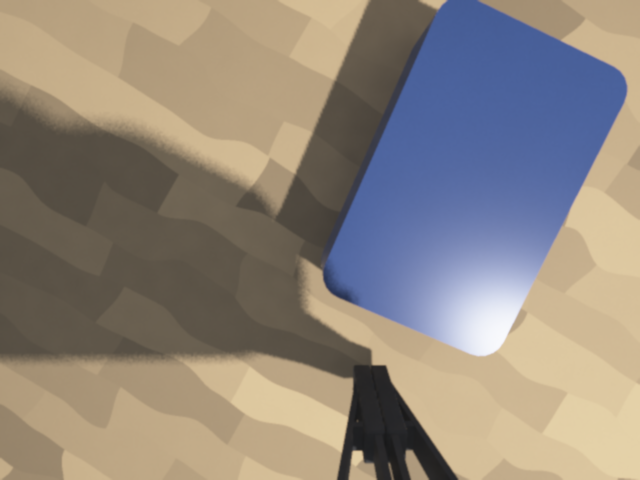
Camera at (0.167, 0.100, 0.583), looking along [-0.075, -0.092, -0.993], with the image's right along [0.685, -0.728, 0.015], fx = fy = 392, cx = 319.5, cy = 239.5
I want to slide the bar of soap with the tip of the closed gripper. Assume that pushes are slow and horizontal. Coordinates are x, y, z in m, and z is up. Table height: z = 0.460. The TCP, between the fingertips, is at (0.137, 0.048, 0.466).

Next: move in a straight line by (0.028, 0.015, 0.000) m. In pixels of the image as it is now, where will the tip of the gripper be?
(397, 282)

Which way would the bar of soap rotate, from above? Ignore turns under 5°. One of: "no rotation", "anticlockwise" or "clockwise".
no rotation

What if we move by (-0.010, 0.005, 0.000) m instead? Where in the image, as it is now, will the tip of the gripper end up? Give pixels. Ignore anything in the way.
(334, 389)

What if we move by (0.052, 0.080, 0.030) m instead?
(289, 24)

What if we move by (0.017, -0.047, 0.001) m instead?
(511, 438)

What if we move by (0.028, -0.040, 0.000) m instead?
(518, 397)

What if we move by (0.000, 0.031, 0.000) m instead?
(296, 311)
